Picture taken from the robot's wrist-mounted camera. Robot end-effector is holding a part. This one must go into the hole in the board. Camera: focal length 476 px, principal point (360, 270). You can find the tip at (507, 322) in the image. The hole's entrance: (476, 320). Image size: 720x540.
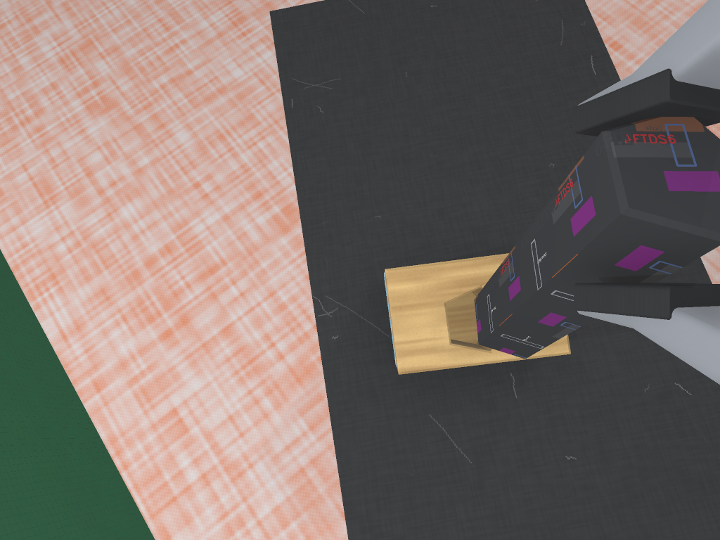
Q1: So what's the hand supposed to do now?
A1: Tilt the part's back end 3° left and 18° down in the image, pivoting on its tip. Turn it 7° counterclockwise, as seen from its back end. Move the part 0.67 cm left and 0.08 cm down in the image. Then guide it straight in.

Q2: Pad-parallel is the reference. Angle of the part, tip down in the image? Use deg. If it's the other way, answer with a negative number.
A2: +22

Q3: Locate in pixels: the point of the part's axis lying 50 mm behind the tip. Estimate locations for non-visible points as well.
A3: (549, 285)

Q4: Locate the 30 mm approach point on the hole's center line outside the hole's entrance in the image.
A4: (488, 323)

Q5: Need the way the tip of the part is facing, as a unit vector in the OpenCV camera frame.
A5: [-0.01, 0.37, 0.93]

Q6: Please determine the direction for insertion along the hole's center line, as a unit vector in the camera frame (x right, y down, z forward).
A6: [0.04, 0.06, 1.00]

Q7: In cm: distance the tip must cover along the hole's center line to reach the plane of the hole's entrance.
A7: Hard to tell from nearly end-on: about 1.90 to 4.60 cm. A side view would help.

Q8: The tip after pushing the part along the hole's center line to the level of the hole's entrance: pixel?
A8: (488, 318)
